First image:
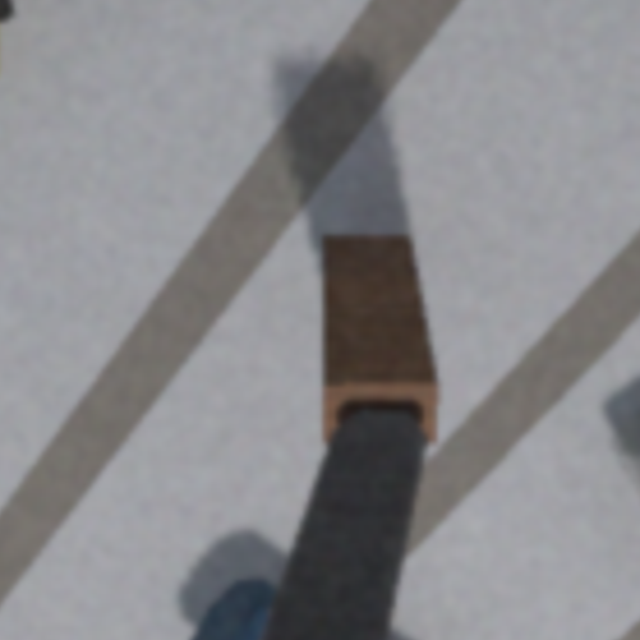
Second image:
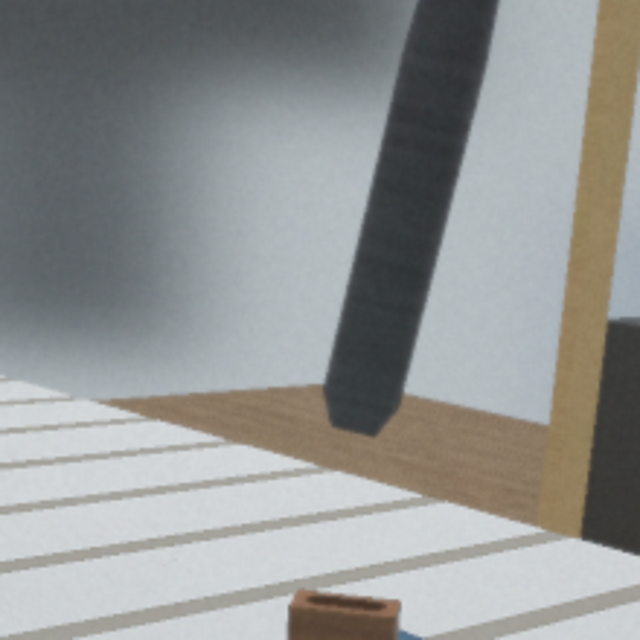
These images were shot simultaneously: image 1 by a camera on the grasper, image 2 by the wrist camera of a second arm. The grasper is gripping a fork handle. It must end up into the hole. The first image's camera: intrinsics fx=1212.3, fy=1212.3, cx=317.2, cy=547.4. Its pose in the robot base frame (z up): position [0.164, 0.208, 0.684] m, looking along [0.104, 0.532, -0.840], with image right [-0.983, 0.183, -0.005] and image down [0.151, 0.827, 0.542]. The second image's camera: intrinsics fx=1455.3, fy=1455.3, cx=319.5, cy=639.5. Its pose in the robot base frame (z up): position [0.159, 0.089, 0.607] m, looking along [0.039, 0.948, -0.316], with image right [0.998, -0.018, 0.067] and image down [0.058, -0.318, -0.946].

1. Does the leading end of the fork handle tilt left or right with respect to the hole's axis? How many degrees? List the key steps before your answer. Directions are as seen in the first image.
Leading end at [384, 420]
30 mm back along its center line: [336, 594]
If it were straight, that would be at [399, 594]
The difference has a component of 63.1 px left
At about 12.73 px/mm, that's 63.1 / 12.73 = 5.0 mm
Its tail end leans asin(5.0 / 30) = 10° that way, so its leading end points right
=> Right, 10 degrees
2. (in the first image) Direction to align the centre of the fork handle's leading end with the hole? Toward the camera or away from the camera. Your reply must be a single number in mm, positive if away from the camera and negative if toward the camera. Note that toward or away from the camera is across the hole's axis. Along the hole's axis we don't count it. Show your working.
The first image: leading end at [384, 420], hole at [379, 415]
The second image: leading end at [353, 431], hole at [345, 602]
Let g be the gap along the axis, d the offset away from the first image's camera, and s the offset to the right in the first image
s ≈ 0.4 mm
In the first image it looks 0.5 mm out along the axis: 0.45 g + 0.89 d = 0.5
In the second image it looks 20.7 mm out along the axis: 0.96 g + 0.29 d + 0.01 s = 20.7
Solving: g = 25.2 mm, d = -12.2 mm
=> 12.2
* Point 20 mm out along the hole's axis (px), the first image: [386, 498]
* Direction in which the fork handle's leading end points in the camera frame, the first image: [0.17, -0.54, 0.82]
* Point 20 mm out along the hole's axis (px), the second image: [357, 455]
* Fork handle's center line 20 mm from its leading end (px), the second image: [394, 264]
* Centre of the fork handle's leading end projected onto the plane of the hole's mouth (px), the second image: [338, 630]
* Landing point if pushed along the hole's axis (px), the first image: [375, 322]
